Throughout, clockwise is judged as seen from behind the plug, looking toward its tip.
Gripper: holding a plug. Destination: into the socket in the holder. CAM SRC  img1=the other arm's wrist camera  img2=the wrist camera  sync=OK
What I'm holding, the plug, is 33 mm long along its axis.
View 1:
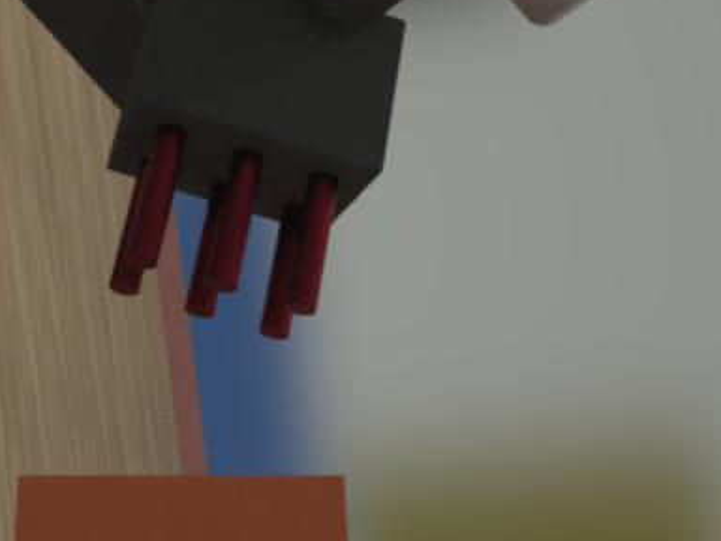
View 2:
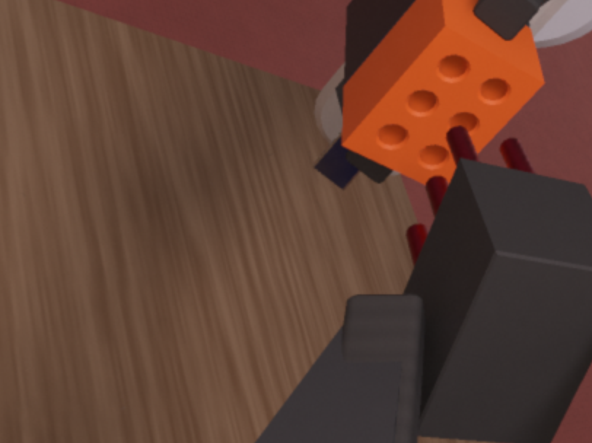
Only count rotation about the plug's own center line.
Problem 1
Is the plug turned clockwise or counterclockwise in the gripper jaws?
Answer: clockwise
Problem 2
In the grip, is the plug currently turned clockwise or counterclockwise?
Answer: clockwise
